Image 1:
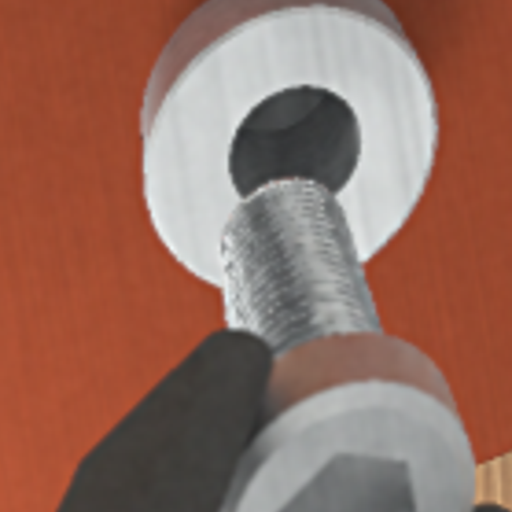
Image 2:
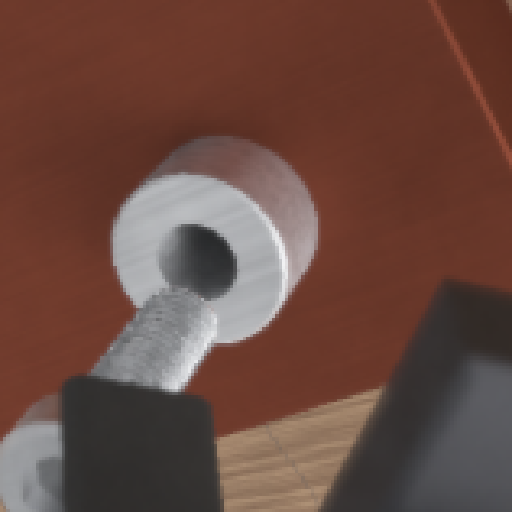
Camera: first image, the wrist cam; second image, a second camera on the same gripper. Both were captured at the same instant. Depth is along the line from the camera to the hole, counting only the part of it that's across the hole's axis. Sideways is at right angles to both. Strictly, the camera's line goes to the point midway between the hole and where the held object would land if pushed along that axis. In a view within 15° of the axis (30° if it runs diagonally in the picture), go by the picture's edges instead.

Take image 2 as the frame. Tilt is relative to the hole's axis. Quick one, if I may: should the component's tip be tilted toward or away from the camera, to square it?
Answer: Toward
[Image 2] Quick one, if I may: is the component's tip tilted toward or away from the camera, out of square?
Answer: Away
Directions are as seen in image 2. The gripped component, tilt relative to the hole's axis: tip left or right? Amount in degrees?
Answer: Left, 1 deg
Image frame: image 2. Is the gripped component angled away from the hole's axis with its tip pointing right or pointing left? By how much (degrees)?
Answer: Left, 1 deg
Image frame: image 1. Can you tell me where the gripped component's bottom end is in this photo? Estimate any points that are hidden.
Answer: [282, 237]
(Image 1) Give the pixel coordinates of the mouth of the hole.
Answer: [296, 150]
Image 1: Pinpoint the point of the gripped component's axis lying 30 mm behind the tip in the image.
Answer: [341, 492]
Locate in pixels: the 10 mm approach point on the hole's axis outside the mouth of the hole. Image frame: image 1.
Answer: [310, 201]
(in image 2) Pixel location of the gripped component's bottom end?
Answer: [180, 321]
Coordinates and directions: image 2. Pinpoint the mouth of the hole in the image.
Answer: [196, 262]
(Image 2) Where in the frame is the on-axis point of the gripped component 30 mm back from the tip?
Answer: [68, 475]
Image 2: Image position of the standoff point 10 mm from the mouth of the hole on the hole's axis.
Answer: [162, 304]
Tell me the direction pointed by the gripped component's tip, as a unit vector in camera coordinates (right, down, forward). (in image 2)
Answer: [0.39, -0.45, 0.80]
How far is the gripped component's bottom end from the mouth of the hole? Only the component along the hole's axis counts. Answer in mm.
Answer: 10.8 mm
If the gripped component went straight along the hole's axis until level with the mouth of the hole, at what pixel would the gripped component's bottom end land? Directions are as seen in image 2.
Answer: [216, 274]
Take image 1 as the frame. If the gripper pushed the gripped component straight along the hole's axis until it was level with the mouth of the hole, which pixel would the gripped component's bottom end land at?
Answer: [269, 180]
